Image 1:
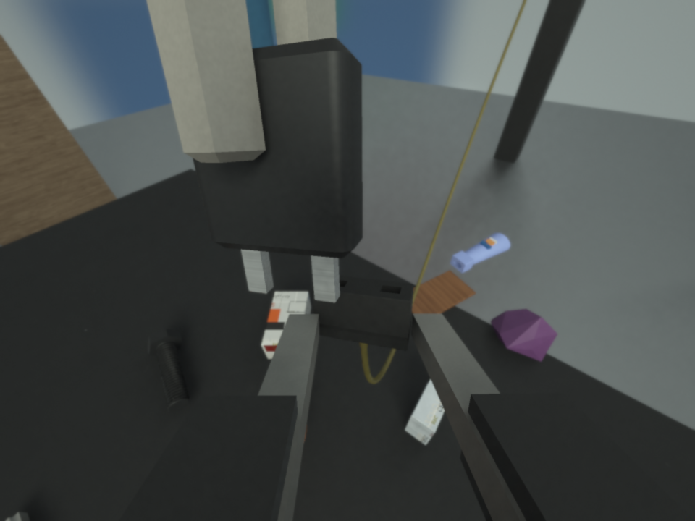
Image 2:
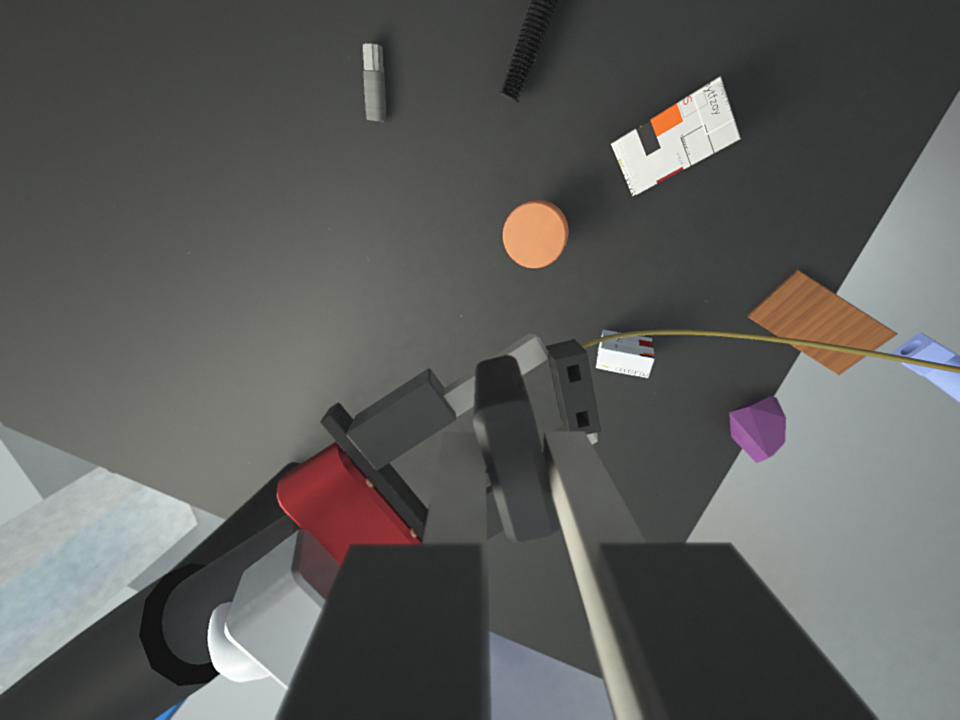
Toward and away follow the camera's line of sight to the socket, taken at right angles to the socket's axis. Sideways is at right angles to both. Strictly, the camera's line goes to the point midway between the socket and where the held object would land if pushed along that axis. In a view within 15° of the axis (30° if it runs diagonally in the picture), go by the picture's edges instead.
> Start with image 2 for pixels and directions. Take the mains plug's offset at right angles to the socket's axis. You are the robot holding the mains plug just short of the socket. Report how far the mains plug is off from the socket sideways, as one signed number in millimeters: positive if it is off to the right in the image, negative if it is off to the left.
-27 mm
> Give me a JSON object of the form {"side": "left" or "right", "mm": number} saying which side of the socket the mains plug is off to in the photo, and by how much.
{"side": "left", "mm": 27}
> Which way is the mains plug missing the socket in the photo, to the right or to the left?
It's missing it to the left.
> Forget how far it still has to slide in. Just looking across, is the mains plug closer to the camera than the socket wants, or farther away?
closer
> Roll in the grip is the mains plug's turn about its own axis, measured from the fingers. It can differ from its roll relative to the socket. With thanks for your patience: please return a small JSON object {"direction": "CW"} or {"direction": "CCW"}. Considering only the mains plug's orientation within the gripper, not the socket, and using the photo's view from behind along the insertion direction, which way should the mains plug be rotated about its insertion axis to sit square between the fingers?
{"direction": "CW"}
